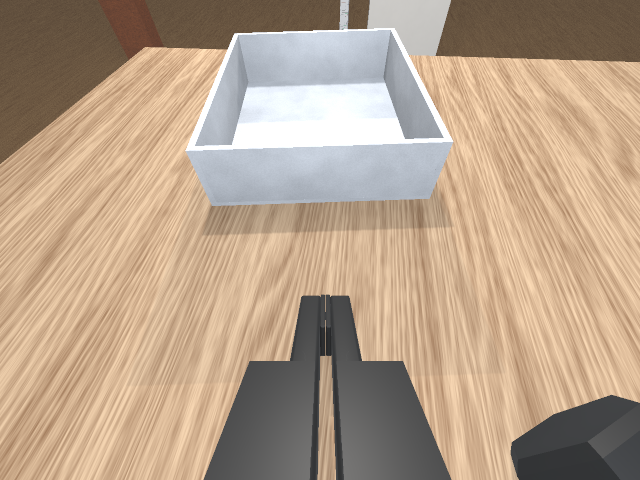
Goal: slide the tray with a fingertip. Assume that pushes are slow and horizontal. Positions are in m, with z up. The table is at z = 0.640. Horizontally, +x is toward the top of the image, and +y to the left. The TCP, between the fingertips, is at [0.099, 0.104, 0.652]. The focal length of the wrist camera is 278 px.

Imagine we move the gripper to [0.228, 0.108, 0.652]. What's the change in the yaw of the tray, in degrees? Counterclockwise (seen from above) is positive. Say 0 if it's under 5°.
0

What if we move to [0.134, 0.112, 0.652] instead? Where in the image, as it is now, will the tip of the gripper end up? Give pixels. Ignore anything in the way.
[309, 245]

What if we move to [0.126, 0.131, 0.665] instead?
[268, 243]

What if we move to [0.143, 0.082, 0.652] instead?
[364, 232]
